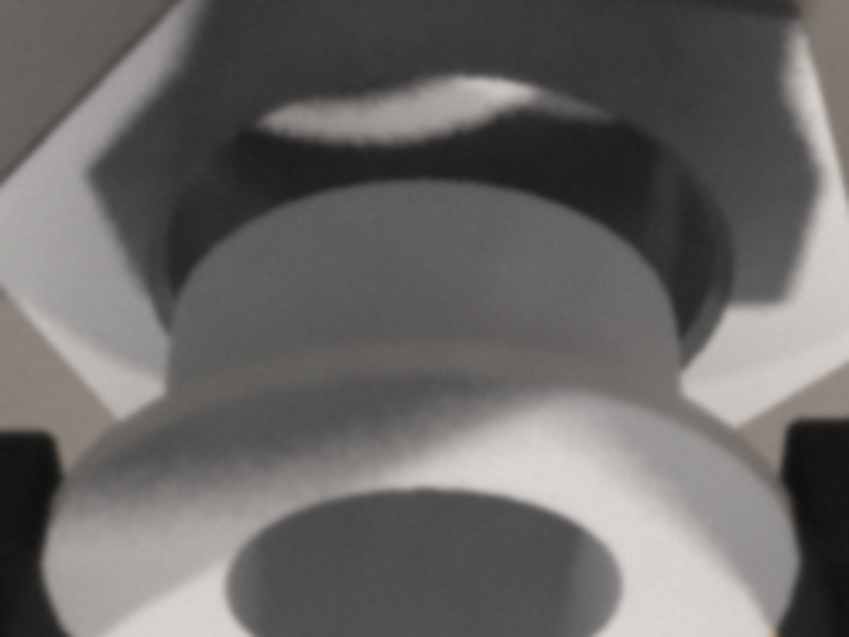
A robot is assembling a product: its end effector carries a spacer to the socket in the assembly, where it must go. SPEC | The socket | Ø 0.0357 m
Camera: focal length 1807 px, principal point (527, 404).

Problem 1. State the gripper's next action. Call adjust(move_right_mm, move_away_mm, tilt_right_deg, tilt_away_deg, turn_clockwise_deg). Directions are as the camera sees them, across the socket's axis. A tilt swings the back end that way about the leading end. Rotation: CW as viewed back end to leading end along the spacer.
adjust(1.1, -0.7, 0, 0, 0)
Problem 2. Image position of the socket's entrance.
(442, 289)
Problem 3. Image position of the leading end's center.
(425, 351)
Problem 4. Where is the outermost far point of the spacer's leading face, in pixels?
(426, 488)
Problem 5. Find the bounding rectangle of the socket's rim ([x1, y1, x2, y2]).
[164, 91, 715, 444]
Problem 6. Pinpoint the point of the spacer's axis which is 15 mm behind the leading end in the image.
(425, 554)
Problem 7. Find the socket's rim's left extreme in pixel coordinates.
(165, 289)
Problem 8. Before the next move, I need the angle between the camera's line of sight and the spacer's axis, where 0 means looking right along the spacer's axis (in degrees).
53°
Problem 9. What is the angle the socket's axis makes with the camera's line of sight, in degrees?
51°
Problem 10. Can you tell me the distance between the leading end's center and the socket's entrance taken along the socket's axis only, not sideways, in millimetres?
4.6 mm
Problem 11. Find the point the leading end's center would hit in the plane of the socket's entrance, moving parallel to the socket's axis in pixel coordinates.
(425, 296)
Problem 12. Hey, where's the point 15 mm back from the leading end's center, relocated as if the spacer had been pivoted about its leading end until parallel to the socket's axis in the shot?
(425, 554)
